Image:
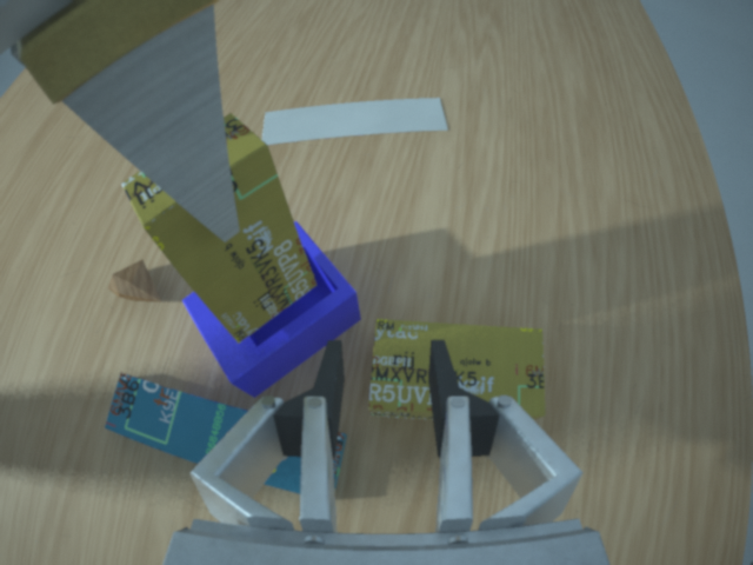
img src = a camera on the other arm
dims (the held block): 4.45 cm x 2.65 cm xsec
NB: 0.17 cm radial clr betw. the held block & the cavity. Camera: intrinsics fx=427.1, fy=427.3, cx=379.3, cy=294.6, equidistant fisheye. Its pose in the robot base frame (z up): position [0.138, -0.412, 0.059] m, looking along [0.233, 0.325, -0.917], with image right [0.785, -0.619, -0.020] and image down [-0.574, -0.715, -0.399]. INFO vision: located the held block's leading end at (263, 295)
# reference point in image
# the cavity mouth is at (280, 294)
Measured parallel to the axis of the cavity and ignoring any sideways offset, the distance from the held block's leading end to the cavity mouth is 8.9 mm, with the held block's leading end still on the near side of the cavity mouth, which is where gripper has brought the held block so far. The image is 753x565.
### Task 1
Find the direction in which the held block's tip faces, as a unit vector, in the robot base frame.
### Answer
[-0.03, -0.10, -0.99]
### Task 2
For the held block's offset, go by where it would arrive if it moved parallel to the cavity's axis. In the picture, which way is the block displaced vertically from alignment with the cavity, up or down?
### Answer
Down
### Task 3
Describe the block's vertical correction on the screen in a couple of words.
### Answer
Move it up
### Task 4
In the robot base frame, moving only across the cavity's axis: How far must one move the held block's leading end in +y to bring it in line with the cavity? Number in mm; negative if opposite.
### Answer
-1
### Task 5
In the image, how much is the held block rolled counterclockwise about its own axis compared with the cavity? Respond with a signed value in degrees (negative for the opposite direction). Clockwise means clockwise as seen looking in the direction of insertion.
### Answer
2.2
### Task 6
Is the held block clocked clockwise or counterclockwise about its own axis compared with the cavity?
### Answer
counterclockwise
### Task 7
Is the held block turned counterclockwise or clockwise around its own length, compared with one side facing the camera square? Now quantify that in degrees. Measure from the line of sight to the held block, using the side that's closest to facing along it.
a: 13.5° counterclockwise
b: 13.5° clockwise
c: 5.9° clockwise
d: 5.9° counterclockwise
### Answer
d
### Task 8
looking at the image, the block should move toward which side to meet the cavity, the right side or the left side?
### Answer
the right side
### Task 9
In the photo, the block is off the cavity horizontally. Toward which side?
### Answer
The left side
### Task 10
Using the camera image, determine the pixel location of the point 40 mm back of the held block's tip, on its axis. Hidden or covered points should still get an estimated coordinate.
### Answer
(234, 245)
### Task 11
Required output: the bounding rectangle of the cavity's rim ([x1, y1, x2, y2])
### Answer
[226, 246, 338, 347]
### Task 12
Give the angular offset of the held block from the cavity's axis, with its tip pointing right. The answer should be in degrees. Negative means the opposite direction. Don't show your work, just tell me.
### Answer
2.3
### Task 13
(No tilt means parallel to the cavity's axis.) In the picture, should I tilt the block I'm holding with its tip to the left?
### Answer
Yes
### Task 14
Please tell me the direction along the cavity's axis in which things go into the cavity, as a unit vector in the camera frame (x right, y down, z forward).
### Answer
[0.02, 0.40, 0.92]
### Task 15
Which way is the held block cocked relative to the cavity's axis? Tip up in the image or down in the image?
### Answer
down
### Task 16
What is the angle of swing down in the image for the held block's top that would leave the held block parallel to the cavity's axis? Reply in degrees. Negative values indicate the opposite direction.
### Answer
5.6
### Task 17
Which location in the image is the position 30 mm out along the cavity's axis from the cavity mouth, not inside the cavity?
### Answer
(264, 266)
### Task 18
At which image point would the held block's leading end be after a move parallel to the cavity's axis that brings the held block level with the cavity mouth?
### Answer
(268, 302)
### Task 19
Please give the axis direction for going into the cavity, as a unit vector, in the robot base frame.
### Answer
[0.00, 0.00, -1.00]
